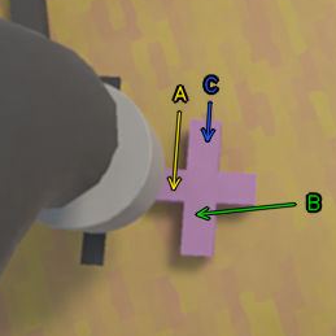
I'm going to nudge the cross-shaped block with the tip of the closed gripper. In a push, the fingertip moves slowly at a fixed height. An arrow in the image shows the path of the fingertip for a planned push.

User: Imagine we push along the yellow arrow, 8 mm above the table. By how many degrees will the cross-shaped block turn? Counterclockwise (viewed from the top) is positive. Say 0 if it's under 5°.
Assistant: 23
